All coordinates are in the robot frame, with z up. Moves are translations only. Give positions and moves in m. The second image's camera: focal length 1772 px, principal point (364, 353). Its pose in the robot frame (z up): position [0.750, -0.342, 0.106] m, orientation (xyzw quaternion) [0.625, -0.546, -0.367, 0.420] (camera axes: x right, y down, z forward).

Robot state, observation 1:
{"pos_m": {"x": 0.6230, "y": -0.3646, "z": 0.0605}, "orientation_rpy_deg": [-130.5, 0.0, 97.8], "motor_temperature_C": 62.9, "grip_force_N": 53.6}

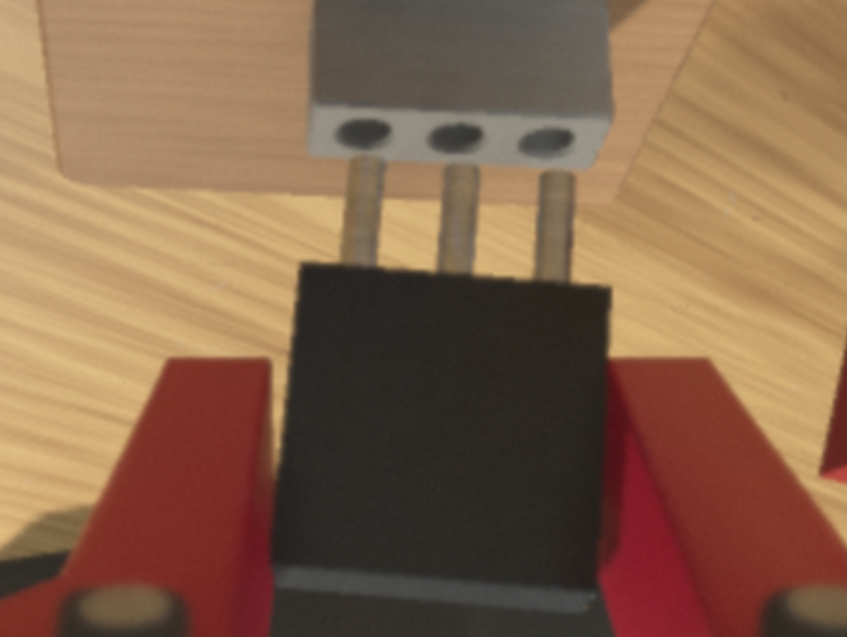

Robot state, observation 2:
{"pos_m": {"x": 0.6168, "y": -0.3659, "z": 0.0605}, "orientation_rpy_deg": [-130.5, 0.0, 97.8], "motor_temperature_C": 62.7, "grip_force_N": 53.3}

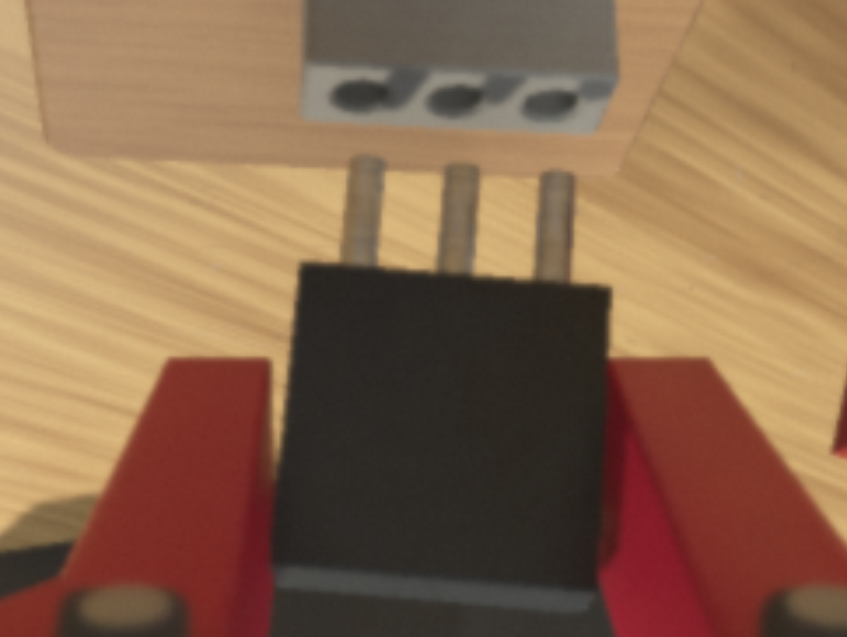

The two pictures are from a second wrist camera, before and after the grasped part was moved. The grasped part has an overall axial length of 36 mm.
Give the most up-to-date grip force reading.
53.3 N

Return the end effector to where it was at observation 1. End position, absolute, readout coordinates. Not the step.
{"x": 0.6230, "y": -0.3646, "z": 0.0605}
